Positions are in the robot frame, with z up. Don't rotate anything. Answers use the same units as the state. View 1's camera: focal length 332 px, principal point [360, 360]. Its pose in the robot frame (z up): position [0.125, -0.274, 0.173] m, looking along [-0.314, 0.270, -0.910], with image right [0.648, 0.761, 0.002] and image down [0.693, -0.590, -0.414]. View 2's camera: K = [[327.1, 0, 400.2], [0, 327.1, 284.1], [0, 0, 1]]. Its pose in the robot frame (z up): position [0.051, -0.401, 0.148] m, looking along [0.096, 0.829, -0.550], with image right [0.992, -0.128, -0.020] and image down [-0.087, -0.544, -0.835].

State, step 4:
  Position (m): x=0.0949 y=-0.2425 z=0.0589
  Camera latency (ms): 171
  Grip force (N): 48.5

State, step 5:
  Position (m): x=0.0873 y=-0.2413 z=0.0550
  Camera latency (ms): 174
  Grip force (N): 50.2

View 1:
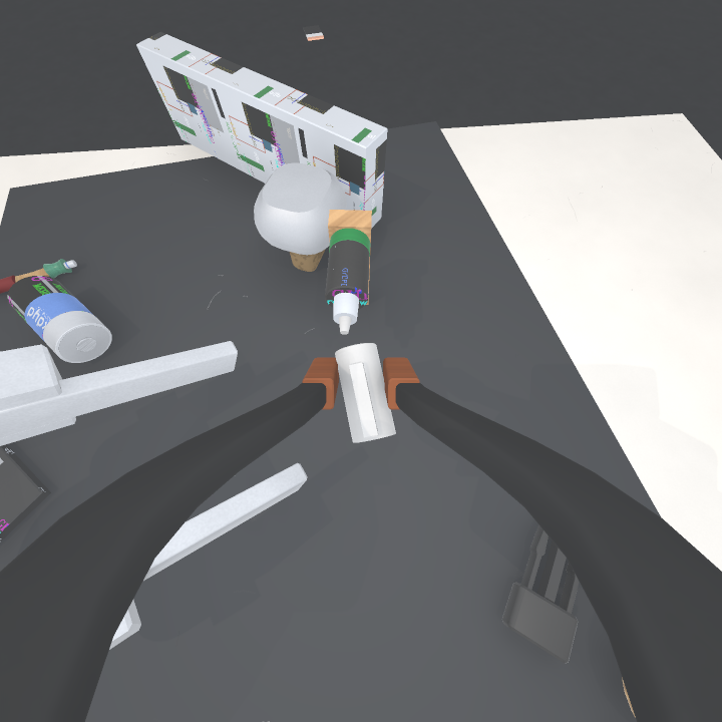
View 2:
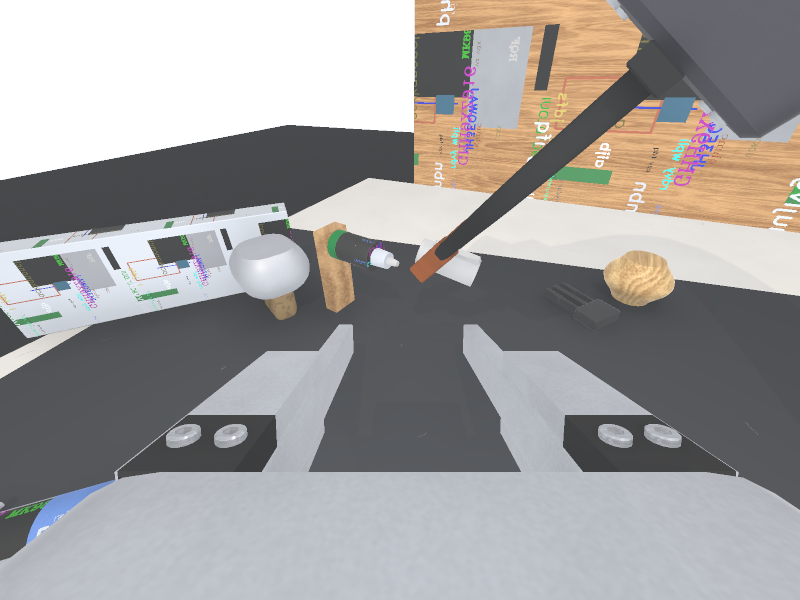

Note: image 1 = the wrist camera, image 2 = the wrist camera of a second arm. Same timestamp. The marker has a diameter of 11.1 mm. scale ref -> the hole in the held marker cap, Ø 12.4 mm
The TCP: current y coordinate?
-0.2413
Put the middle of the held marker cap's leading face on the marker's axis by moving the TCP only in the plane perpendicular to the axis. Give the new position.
x=0.0837 y=-0.2452 z=0.0454
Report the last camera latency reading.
174 ms
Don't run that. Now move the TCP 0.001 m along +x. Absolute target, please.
x=0.0883 y=-0.2413 z=0.0550
